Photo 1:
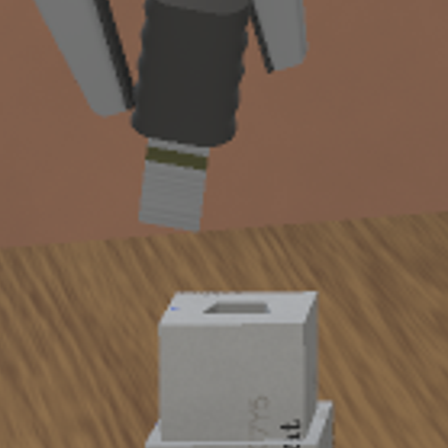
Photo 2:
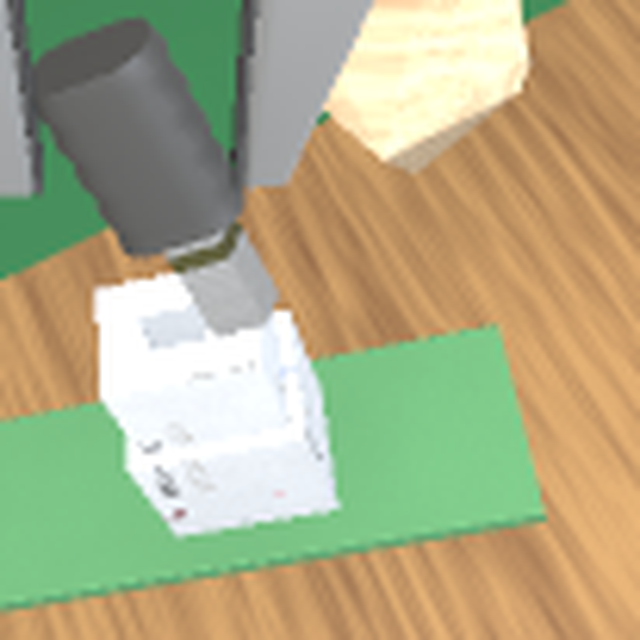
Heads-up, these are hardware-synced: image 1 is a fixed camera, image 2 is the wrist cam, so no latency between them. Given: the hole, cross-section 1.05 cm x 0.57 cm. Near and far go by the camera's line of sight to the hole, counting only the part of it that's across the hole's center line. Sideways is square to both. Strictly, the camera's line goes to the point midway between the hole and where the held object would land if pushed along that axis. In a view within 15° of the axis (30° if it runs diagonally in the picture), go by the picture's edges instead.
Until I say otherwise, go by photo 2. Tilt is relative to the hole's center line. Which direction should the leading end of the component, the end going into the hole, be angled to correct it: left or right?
left

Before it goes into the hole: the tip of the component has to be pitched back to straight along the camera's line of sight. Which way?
Away from the lens

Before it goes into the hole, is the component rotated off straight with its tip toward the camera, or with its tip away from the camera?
It's rotated with its tip toward the camera.

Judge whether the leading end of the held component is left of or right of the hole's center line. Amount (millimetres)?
8 mm right

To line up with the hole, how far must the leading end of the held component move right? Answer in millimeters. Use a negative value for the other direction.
-8

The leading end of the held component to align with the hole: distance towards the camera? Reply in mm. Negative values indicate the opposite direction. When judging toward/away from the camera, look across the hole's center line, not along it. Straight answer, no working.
-11

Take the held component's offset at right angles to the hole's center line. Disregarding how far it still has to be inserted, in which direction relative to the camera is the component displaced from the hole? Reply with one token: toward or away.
toward
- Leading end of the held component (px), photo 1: x=171, y=219
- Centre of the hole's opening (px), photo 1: x=239, y=307
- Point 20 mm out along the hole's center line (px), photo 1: x=237, y=179
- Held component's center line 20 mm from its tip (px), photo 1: x=185, y=108
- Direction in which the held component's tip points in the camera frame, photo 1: [-0.19, 0.90, 0.40]
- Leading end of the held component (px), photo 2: x=243, y=318
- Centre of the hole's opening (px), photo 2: x=175, y=327
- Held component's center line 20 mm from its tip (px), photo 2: x=171, y=197
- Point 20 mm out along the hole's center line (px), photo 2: x=131, y=246
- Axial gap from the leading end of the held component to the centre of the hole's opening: 12 mm
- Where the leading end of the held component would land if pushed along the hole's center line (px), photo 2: x=264, y=363
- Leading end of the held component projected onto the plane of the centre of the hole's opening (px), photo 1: x=173, y=293

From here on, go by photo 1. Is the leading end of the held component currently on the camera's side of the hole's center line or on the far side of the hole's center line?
Far side
